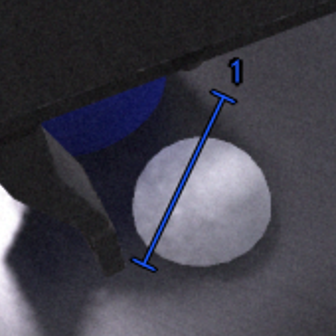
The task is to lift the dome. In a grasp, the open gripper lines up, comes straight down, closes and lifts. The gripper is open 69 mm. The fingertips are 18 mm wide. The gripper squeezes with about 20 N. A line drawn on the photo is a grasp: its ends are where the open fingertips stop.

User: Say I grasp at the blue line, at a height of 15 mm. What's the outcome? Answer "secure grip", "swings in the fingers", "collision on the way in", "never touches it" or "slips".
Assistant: slips
